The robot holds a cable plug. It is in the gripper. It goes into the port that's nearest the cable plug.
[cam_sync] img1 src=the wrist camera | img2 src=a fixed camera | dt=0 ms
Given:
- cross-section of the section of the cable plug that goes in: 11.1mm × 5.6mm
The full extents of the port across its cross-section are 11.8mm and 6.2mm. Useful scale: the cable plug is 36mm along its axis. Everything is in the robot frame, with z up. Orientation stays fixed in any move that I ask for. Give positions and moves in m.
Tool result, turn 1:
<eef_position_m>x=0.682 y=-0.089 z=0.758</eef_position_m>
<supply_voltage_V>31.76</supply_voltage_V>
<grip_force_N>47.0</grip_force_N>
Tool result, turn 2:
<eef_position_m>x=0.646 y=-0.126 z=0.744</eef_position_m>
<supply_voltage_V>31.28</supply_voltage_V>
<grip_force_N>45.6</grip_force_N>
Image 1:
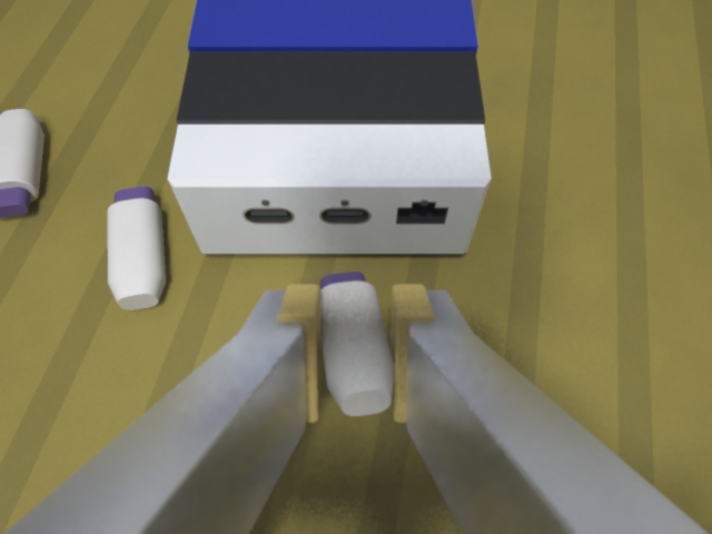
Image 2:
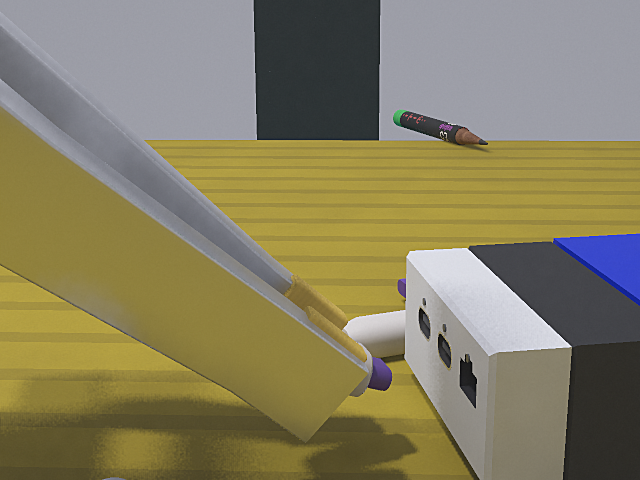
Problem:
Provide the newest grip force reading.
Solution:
45.6 N
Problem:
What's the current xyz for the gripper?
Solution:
x=0.646 y=-0.126 z=0.744
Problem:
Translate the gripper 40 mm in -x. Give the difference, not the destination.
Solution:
x=-0.040 y=0.000 z=0.000
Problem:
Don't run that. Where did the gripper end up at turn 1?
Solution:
x=0.682 y=-0.089 z=0.758
